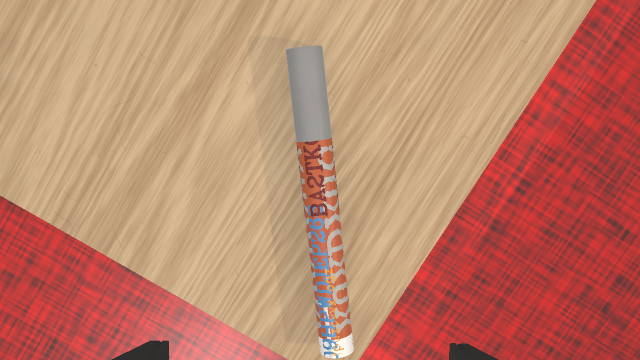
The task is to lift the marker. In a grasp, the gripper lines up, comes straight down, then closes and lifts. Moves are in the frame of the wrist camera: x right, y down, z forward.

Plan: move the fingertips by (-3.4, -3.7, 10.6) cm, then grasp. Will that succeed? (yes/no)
no
